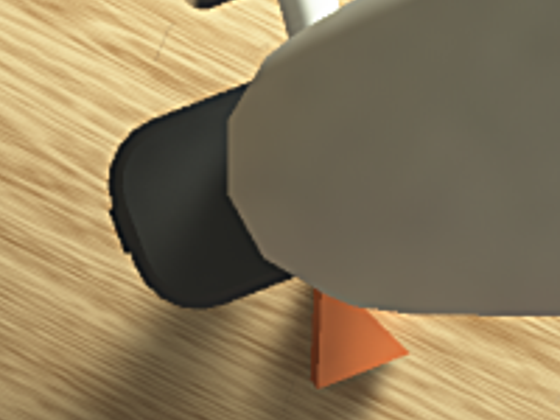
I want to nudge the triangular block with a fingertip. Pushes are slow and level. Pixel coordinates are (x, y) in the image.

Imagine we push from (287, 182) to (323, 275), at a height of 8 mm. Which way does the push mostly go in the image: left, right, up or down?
down

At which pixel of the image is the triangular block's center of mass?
(345, 332)

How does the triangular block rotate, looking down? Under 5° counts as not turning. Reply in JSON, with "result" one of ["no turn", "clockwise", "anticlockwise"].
{"result": "no turn"}
